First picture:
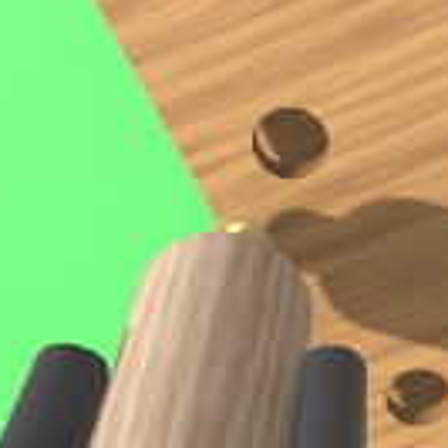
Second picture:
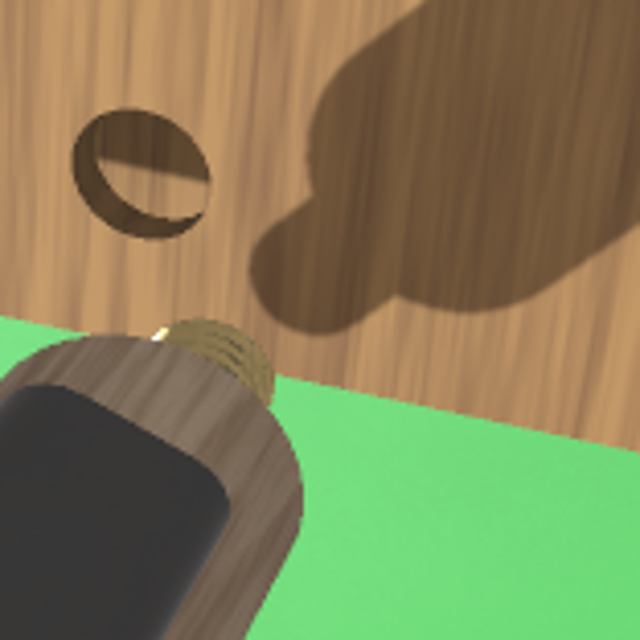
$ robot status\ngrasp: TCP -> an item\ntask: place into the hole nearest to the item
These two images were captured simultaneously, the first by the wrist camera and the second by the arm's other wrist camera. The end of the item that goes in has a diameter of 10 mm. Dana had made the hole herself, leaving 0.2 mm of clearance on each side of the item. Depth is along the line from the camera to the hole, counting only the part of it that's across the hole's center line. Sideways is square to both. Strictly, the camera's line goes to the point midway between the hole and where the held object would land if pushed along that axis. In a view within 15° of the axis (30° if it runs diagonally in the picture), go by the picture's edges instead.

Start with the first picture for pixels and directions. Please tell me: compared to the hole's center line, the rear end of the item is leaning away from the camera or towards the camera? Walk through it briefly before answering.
If it were straight, the item would be seen about 28° from end-on
It's seen about 30° from end-on
Its rear end leans 30 - 28 = 2° away from the camera, so its tip points towards the camera
Final answer: Away

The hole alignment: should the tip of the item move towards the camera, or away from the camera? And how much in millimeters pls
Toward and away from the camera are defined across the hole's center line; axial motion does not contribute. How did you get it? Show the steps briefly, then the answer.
The first picture: tip at [239, 250], hole at [290, 143]
The second picture: tip at [210, 374], hole at [141, 175]
Let g be the gap along the axis, d the offset away from the first picture's camera, and s the offset to the right in the first picture
s ≈ -4.0 mm
In the first picture it looks 15.3 mm out along the axis: 0.38 g + 0.92 d + 0.03 s = 15.3
In the second picture it looks 7.3 mm out along the axis: 0.49 g - 0.87 s = 7.3
Solving: g = 7.8 mm, d = 13.5 mm
Final answer: Towards, 13.5 mm

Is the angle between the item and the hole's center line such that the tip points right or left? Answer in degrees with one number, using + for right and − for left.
0
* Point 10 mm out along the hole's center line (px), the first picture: [285, 173]
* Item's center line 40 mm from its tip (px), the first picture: [199, 427]
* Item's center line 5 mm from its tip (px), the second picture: [189, 406]
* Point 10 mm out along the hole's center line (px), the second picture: [90, 224]
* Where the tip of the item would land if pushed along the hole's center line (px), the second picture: [243, 332]
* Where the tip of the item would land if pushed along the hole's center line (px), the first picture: [244, 226]
